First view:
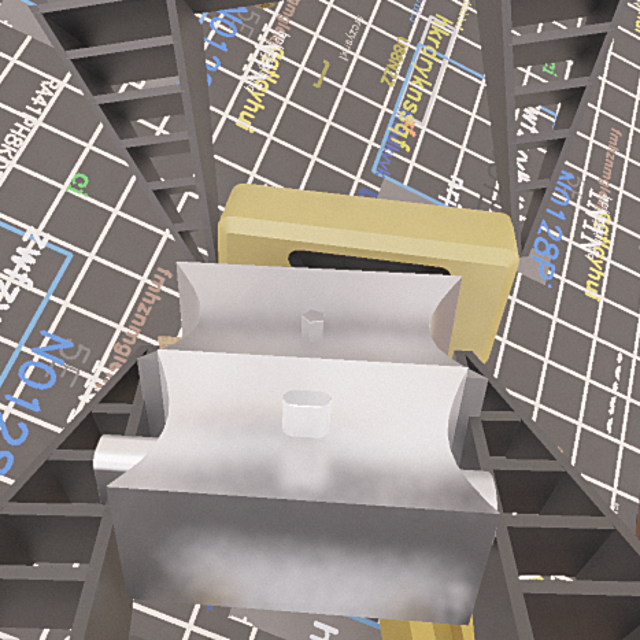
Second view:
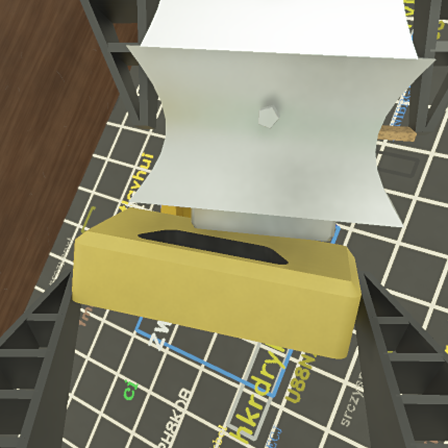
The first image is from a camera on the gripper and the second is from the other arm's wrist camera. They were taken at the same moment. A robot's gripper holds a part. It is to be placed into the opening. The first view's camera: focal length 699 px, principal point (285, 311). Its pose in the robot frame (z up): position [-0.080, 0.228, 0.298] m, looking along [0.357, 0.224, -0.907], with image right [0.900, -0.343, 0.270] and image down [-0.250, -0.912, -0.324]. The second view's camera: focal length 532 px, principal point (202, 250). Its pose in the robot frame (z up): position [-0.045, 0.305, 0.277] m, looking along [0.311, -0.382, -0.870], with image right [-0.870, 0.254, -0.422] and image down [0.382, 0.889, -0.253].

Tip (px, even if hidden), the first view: (316, 293)
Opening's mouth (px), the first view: (366, 281)
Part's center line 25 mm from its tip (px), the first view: (311, 371)
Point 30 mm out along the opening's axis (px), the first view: (355, 384)
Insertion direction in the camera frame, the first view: [0.15, -0.63, 0.76]
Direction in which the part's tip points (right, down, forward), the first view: [0.08, -0.56, 0.82]
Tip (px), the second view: (262, 228)
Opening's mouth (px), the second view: (214, 244)
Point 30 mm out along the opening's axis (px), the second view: (234, 105)
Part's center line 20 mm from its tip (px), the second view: (269, 135)
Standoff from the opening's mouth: 5 mm
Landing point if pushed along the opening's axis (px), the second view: (258, 251)
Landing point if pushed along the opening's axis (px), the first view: (319, 277)
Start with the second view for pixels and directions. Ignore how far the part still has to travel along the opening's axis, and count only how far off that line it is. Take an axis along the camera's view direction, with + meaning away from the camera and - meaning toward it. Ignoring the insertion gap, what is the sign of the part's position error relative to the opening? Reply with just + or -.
-
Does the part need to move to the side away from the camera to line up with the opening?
Yes
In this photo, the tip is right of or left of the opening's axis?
Right
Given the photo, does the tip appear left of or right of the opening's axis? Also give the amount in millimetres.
10 mm right
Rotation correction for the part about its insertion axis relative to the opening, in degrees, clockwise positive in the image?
+2
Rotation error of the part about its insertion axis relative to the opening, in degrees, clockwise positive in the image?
-2
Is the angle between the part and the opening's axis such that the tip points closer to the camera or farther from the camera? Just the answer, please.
Farther
